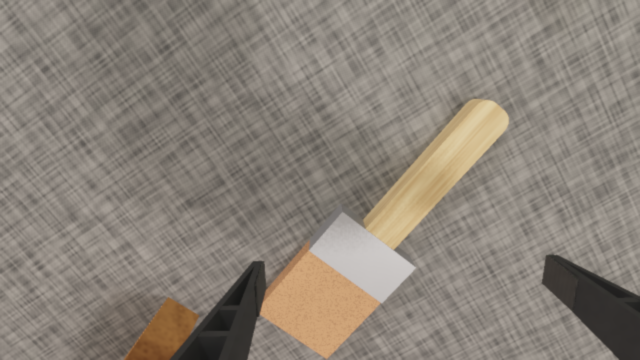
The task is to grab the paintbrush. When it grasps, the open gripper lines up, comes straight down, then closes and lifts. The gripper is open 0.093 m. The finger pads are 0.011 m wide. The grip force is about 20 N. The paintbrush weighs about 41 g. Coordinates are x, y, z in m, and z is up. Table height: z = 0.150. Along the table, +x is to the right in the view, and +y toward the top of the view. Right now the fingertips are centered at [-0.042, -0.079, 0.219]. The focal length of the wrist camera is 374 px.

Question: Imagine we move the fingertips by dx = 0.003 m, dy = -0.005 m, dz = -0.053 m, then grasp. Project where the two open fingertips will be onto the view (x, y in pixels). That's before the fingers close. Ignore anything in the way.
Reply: [288, 227] and [484, 223]

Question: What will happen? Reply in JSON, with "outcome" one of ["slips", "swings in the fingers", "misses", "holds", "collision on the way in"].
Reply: {"outcome": "misses"}

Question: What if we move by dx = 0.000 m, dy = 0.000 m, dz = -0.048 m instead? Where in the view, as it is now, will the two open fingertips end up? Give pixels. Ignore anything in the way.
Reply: [280, 221] and [482, 216]
